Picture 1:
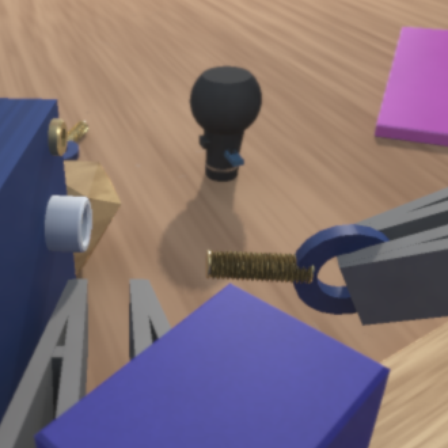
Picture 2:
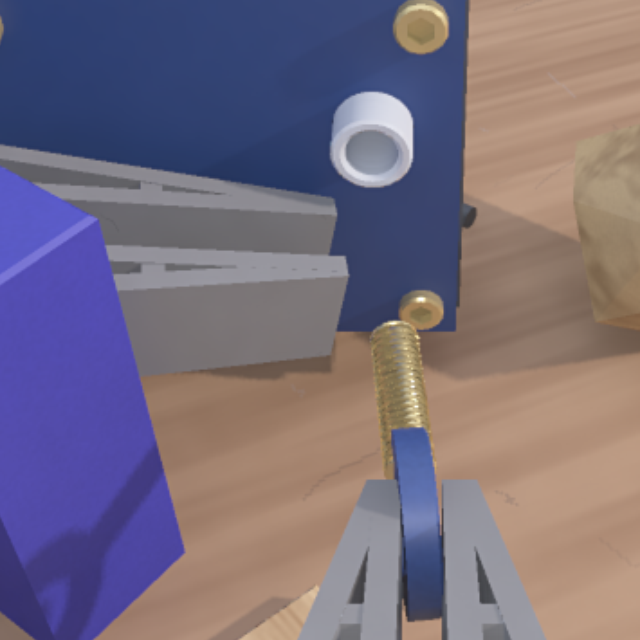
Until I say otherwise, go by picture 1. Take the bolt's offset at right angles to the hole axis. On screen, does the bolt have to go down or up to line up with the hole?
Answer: Up
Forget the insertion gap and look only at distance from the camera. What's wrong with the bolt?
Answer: Too far from the camera.
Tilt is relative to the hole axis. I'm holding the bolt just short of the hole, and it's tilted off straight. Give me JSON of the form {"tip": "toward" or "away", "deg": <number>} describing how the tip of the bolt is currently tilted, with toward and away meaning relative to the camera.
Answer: {"tip": "toward", "deg": 7}
